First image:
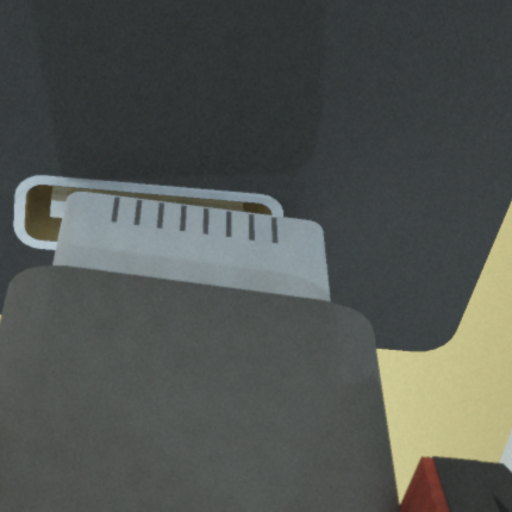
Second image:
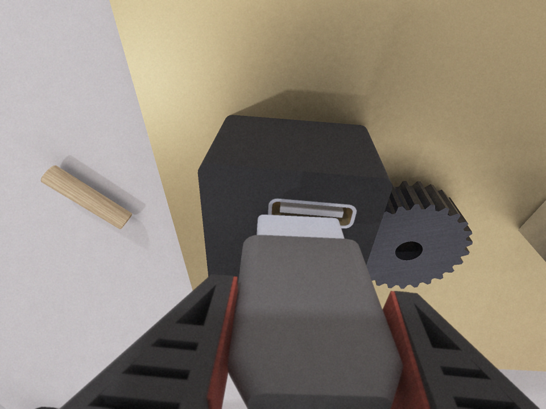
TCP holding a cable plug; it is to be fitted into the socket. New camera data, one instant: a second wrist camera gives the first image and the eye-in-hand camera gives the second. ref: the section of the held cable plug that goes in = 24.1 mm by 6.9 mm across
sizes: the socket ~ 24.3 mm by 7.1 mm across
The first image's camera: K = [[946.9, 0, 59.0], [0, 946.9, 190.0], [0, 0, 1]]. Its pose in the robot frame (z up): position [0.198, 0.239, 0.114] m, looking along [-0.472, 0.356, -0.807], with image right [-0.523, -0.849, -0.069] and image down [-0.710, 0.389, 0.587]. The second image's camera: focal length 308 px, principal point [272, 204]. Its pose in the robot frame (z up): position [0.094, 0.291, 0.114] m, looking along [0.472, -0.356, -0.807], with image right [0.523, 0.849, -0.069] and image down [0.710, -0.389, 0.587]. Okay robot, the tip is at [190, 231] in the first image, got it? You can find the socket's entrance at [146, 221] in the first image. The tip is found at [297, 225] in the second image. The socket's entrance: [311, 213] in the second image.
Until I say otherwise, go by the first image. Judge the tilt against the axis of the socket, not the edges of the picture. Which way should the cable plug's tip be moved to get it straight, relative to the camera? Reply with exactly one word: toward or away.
away
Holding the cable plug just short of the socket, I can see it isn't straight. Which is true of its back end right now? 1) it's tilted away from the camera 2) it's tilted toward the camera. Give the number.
1
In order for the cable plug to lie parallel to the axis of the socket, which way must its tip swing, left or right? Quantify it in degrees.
4.4° left
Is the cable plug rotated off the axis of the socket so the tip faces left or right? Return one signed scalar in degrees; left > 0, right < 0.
-4.4
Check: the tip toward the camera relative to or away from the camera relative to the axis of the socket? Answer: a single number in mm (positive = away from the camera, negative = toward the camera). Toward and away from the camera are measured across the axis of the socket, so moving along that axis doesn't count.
-1
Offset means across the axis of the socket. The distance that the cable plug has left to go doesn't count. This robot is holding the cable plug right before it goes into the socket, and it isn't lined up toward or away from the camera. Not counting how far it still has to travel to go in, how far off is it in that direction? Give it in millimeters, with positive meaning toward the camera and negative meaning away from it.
+1 mm
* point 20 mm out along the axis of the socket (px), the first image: [147, 370]
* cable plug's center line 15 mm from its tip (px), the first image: [184, 351]
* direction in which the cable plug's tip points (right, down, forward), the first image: [0.14, -0.64, 0.76]
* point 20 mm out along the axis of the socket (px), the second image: [313, 262]
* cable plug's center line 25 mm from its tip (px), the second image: [305, 288]
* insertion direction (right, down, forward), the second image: [0.07, -0.59, 0.81]
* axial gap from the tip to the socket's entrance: 4 mm
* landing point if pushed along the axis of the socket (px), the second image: [297, 218]
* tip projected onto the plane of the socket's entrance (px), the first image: [188, 208]
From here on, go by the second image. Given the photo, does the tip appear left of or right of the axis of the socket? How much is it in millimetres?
4 mm left
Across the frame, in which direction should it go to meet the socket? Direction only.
right
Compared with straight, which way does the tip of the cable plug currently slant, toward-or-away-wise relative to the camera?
Away from the camera
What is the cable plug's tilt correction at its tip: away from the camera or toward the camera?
The tip needs 3.7° toward the camera.
